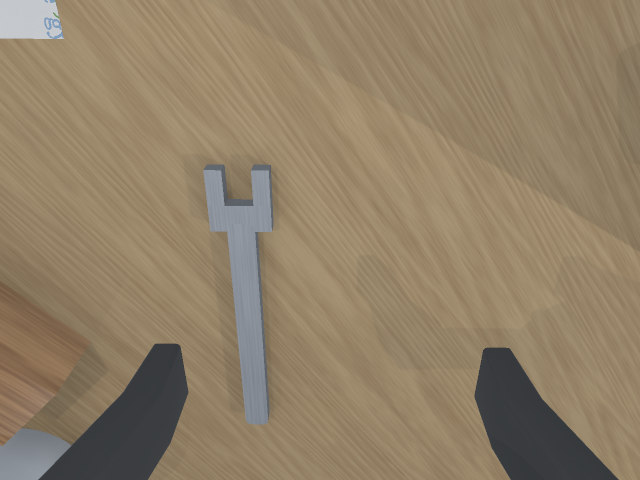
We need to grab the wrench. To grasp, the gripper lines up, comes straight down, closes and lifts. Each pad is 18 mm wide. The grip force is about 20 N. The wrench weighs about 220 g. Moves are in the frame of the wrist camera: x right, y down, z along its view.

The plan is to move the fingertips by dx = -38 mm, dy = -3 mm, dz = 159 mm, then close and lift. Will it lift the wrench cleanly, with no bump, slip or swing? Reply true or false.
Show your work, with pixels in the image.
Open fingertips: (194, 293) and (327, 294)
Their height above the table: 4 mm
Way in: clear.
The fingers overlap it by 5 mm from their tips.
Width at the pads: 15 mm
Once gripped, the pads press on it head-on.
Weight: about 220 g
Center of mass: (248, 299), 4 mm horizontally from the middle of where it's gripped
The pads can hold that.
Answer: true
